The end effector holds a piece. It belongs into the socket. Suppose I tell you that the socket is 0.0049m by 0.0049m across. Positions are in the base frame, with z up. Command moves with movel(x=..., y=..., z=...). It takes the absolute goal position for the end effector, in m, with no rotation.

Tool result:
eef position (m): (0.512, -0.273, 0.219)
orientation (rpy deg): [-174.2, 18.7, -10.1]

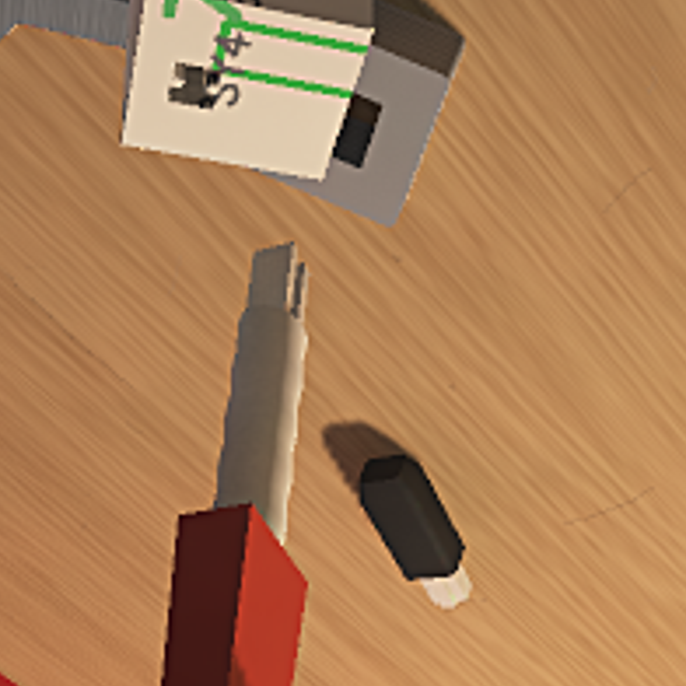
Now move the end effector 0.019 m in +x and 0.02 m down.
movel(x=0.531, y=-0.273, z=0.199)
